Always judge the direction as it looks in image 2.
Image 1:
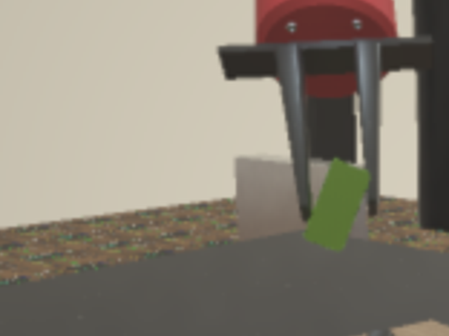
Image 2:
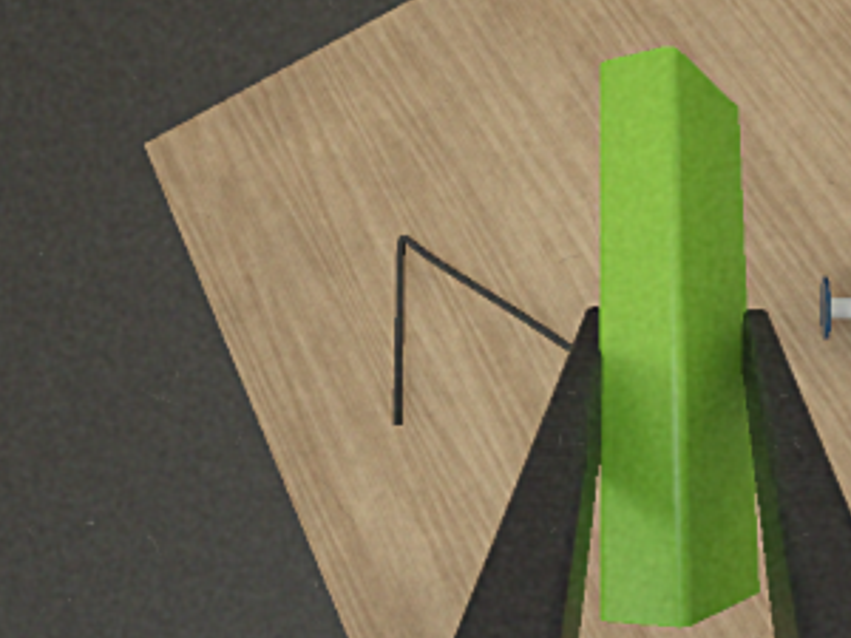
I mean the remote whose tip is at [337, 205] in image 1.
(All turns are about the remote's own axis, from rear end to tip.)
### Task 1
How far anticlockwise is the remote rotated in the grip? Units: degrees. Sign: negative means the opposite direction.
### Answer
26
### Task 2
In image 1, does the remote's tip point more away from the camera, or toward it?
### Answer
Toward
